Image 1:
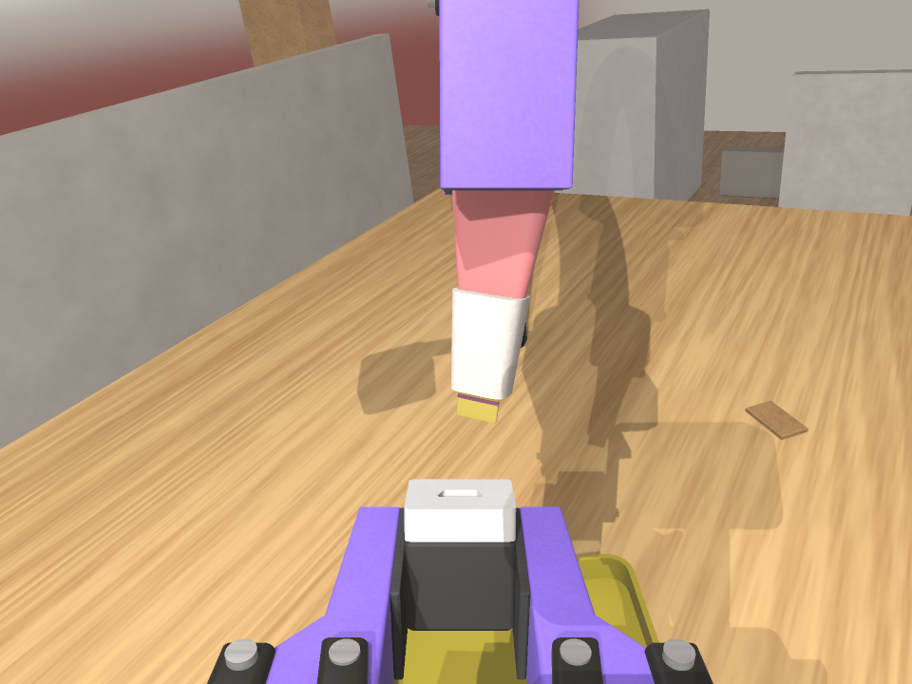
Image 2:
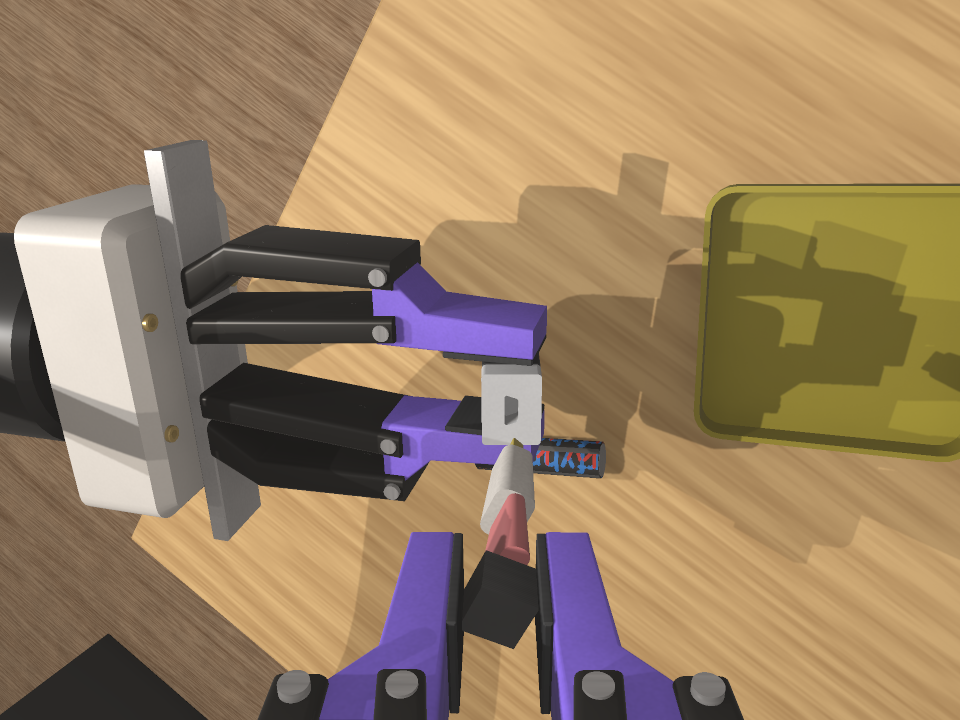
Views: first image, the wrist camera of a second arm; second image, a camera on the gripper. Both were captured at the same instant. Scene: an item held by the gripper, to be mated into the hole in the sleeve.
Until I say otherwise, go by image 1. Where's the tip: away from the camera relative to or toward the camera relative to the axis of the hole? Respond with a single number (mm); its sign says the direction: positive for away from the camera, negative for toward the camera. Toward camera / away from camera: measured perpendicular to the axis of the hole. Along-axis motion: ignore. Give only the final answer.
0

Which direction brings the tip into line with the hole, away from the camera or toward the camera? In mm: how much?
0 mm

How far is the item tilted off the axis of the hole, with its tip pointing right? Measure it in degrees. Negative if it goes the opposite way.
-5

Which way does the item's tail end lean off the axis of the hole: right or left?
Right

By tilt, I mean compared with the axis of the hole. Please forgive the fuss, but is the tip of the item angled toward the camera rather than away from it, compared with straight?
No

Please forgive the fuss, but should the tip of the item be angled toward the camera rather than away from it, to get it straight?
Yes

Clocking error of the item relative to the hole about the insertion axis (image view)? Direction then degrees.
CW 23 deg

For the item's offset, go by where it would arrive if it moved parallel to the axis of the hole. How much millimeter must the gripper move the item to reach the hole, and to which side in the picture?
3 mm to the left

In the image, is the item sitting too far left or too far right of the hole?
Right

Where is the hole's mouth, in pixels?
x=460, y=493

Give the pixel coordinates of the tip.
x=478, y=416

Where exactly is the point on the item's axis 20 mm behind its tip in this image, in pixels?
x=489, y=310

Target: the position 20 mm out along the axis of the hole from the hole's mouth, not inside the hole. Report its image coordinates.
x=460, y=389

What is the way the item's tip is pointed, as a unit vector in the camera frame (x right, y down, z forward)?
[-0.09, 0.97, 0.24]

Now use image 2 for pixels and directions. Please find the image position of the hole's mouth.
x=511, y=410

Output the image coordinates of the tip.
x=513, y=451

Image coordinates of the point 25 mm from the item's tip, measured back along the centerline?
x=506, y=521

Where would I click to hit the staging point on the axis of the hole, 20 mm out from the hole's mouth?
x=512, y=450

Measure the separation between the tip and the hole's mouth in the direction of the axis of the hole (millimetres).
15 mm

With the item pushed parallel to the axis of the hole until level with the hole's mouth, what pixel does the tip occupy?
x=512, y=422

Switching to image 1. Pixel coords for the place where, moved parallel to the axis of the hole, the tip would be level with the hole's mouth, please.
x=478, y=492
